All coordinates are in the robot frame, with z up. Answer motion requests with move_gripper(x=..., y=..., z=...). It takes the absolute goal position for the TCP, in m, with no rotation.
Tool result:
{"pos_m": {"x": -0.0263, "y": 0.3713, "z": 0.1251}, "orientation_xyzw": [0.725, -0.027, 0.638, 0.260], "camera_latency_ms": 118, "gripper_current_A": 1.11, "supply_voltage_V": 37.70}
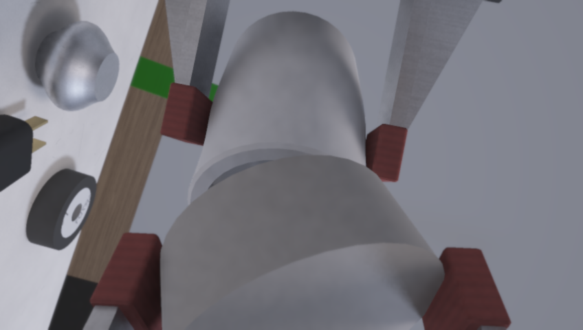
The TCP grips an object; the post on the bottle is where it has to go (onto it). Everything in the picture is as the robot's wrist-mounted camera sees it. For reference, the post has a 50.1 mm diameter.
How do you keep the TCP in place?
move_gripper(x=-0.0263, y=0.3713, z=0.1251)
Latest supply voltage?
37.70 V
